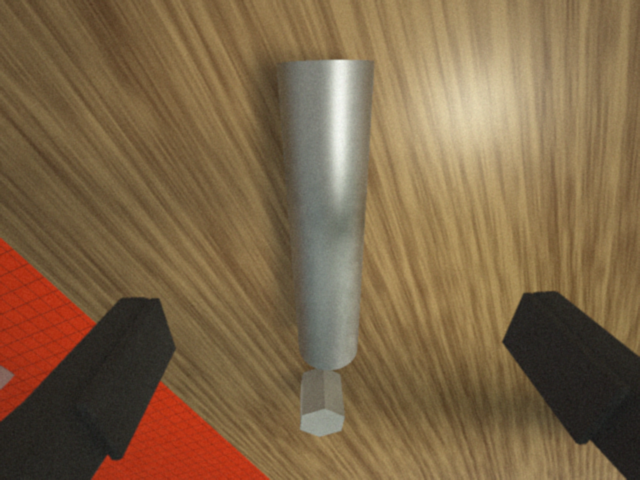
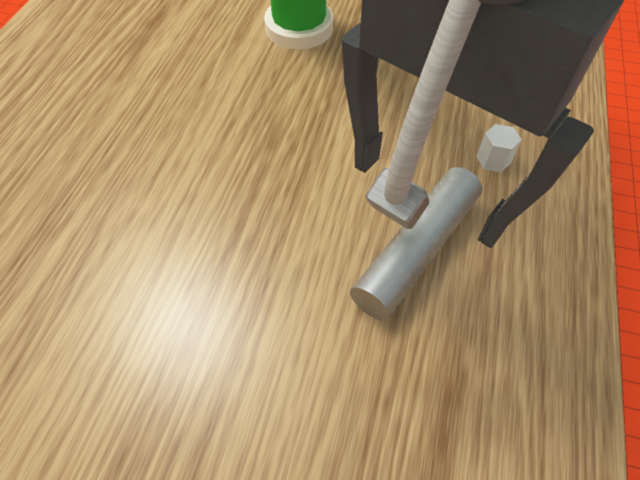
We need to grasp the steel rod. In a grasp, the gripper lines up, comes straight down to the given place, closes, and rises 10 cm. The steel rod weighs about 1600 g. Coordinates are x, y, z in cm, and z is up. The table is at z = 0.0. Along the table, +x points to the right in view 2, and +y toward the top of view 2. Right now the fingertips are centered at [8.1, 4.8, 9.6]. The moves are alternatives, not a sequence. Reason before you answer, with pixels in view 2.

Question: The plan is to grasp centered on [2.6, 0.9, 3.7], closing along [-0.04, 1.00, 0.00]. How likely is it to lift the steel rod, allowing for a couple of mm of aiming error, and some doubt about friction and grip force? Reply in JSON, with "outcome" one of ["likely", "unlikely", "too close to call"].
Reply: Open fingertips: [349, 227] and [358, 335]
Their height above the table: 3.7 cm
Way in: clear.
The fingers overlap it by 0.3 cm from their tips.
They meet a corner or a slope.
That's too steep for friction to hold.
Answer: {"outcome": "unlikely"}

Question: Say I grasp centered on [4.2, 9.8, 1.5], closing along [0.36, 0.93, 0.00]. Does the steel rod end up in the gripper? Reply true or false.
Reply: Open fingertips: [348, 250] and [381, 171]
Their height above the table: 1.5 cm
Way in: clear.
Between the pads: nothing. They close 1.8 cm to the side of it.
Answer: false
